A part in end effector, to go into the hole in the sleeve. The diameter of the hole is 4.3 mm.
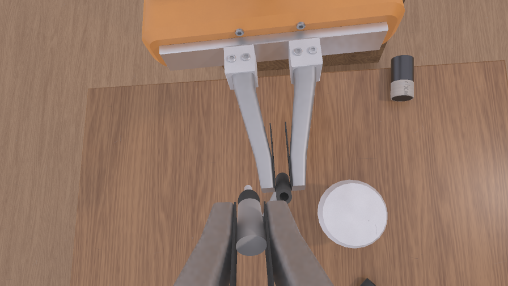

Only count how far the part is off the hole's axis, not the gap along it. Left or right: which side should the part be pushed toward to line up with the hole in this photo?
right
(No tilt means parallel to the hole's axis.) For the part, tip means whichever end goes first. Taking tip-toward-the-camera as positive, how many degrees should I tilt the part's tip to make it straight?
2 degrees
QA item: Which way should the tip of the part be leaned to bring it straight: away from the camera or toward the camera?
The tip should be leaned 2° toward the camera.
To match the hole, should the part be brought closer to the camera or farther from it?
Farther
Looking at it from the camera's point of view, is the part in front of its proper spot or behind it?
front
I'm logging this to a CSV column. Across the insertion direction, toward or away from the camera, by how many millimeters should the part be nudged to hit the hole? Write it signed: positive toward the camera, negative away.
-4.0
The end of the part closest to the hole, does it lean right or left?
It leans left.
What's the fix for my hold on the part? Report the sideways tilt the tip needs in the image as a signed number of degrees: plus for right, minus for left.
5°
